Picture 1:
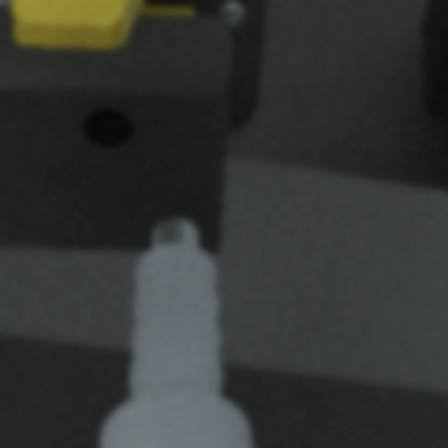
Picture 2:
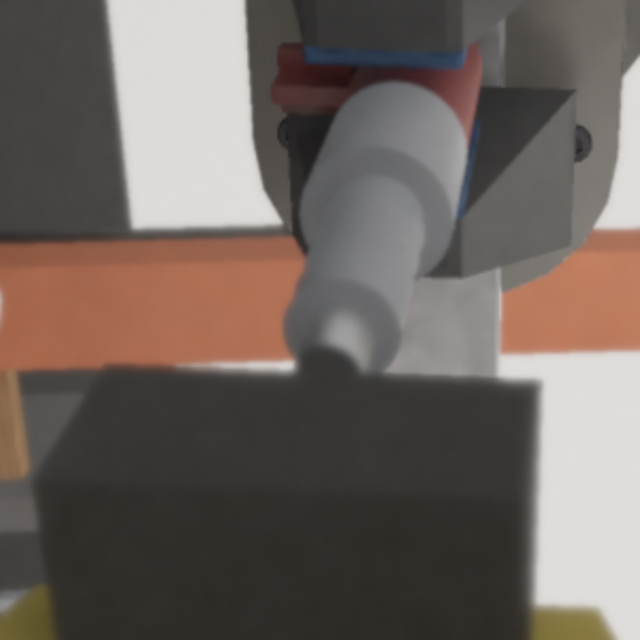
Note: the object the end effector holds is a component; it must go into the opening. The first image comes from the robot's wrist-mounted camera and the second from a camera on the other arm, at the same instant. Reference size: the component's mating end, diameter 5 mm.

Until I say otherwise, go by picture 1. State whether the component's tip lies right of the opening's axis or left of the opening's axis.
right
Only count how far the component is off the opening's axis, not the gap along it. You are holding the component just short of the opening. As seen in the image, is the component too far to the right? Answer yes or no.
Yes
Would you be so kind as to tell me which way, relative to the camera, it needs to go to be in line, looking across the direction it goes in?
Toward the camera
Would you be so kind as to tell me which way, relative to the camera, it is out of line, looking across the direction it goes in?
Away from the camera
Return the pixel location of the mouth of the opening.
(107, 130)
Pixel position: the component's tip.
(175, 235)
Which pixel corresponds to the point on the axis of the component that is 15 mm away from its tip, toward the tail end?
(176, 333)
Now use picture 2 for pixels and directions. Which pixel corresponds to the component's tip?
(328, 374)
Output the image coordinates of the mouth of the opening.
(431, 549)
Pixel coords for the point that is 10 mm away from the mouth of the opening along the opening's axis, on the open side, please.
(443, 473)
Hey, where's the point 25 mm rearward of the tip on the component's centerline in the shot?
(372, 231)
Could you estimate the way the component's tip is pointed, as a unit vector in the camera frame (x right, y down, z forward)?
[-0.02, 0.49, -0.87]
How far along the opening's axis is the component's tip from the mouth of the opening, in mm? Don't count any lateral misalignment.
8.9 mm
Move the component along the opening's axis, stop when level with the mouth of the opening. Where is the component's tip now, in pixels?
(307, 437)
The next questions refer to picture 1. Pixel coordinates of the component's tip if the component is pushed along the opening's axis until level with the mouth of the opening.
(177, 187)
